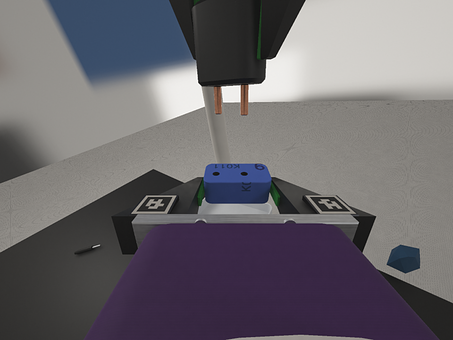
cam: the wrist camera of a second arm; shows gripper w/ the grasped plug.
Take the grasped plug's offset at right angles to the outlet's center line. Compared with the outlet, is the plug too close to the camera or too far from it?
Too far
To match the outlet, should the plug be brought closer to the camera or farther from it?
Closer
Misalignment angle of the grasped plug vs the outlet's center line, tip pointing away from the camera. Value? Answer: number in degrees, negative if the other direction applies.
-8
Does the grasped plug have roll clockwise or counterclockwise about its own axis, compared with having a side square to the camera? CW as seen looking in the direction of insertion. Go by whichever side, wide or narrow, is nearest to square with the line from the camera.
clockwise
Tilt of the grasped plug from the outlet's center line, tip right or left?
right
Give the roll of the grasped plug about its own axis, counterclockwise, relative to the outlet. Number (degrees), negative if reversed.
-36
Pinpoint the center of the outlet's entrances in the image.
(230,173)
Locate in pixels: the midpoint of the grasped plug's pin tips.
(230,114)
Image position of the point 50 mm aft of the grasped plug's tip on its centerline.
(228,8)
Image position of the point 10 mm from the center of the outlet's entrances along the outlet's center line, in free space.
(230,160)
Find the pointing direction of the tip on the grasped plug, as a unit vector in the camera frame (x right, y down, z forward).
[0.03, 0.92, 0.40]
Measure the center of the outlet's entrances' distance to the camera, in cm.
11.8 cm
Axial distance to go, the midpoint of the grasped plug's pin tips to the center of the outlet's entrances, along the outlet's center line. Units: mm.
37.1 mm
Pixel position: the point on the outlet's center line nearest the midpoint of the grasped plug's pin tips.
(230,118)
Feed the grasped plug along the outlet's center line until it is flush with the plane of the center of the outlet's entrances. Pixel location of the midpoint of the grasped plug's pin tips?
(230,167)
